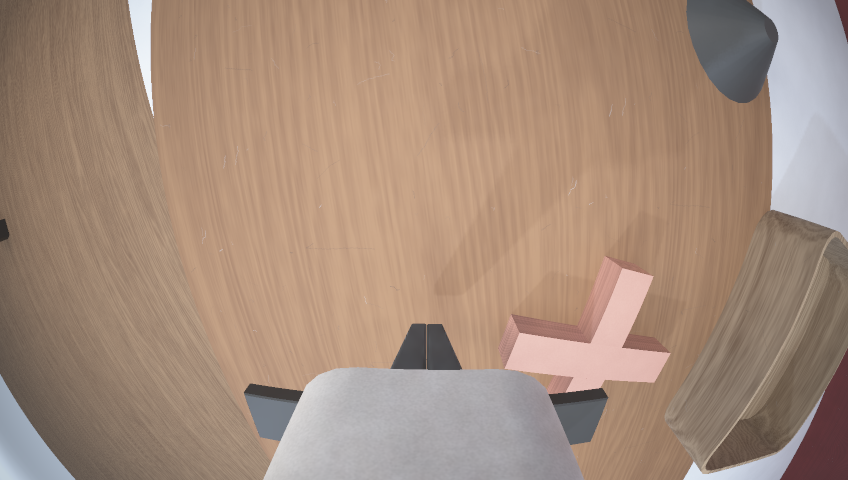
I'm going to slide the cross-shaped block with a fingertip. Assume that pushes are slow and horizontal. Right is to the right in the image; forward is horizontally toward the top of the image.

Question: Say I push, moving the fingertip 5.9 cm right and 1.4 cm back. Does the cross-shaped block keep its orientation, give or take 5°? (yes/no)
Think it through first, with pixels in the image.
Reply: The push goes from (426, 327) to (546, 348).
In the image, it goes mostly right.
The center of mass is at (591, 353).
The push's line passes through the center of mass.
Pushing right, through the center of mass, slides it with almost no turn.
Answer: yes

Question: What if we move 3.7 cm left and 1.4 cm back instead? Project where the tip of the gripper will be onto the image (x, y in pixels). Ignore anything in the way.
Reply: (351, 350)

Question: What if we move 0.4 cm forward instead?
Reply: (426, 320)

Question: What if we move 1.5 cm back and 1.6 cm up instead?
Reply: (426, 374)
